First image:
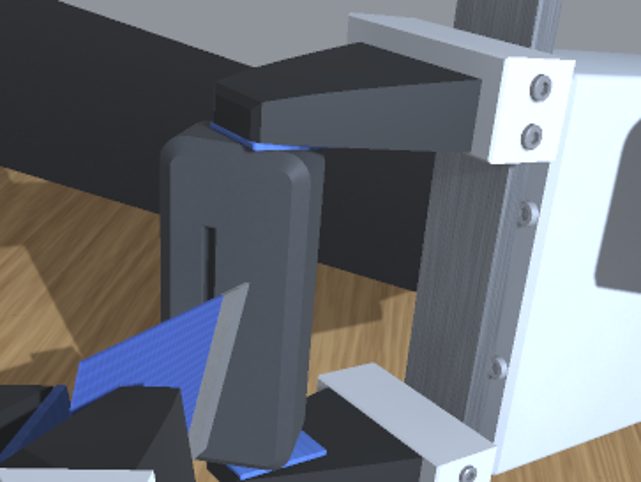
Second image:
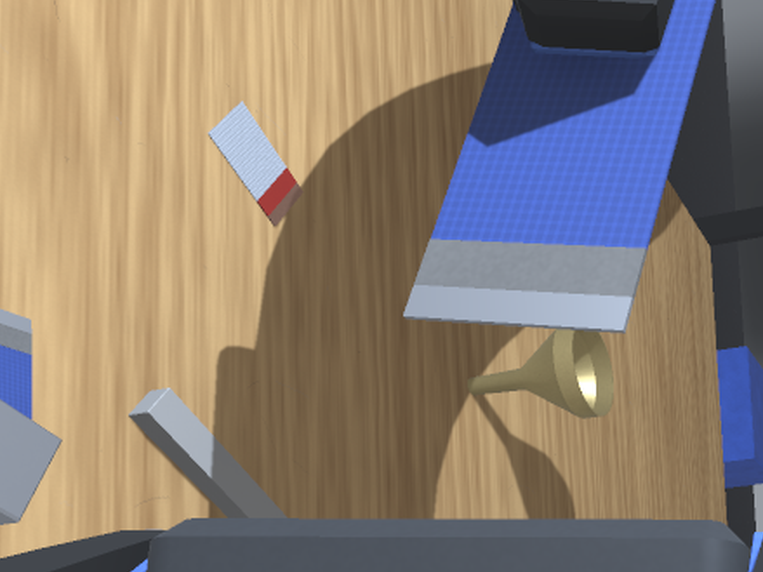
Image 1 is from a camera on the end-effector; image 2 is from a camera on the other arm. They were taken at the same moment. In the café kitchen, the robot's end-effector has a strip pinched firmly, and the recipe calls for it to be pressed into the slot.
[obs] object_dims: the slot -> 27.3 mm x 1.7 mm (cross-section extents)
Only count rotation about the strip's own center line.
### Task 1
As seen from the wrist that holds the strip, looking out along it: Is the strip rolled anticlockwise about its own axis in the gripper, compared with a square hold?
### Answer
no
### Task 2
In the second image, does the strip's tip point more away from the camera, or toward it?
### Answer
toward
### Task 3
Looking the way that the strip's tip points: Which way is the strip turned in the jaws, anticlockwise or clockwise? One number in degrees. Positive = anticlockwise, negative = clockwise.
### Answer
-18
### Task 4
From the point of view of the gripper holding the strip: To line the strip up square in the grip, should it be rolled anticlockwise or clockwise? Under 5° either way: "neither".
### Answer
anticlockwise
